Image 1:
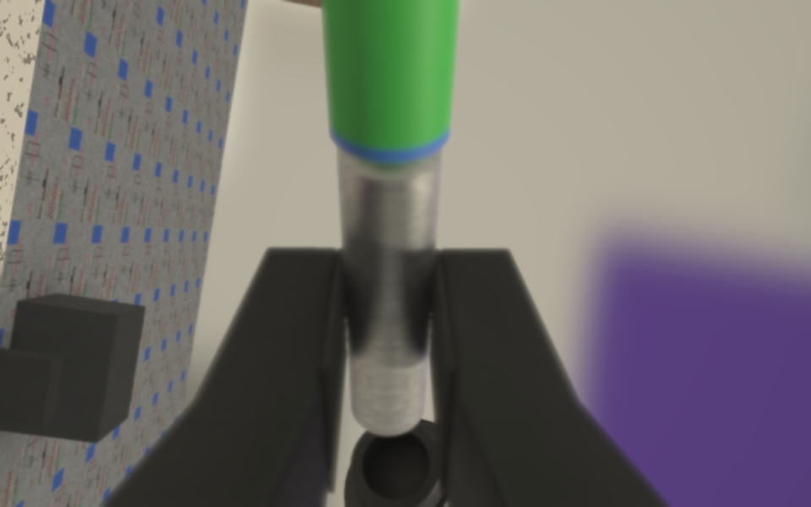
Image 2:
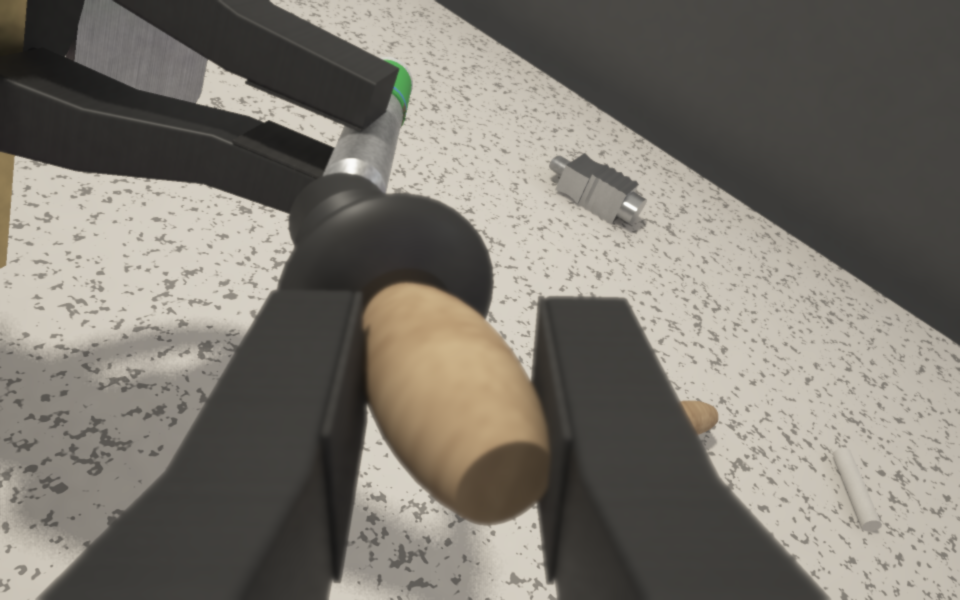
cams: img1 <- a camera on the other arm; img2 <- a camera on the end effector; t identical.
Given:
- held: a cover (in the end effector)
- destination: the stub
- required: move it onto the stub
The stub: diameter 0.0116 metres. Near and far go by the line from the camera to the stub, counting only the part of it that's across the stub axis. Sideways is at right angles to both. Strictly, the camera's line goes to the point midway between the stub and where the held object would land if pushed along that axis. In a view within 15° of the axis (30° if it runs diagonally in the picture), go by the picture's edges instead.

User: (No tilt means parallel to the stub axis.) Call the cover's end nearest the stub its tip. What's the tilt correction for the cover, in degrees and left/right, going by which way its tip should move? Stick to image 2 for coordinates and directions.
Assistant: 19.4° right
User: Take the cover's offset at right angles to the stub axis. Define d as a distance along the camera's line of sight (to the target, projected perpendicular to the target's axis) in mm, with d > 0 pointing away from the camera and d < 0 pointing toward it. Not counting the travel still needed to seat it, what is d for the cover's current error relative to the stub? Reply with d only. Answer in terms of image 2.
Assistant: -1
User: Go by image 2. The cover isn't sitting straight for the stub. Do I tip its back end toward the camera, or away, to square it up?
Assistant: Away
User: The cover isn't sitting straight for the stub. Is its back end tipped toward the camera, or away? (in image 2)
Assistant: Toward
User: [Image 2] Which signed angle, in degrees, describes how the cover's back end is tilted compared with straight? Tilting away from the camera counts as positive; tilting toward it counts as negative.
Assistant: -8.5°
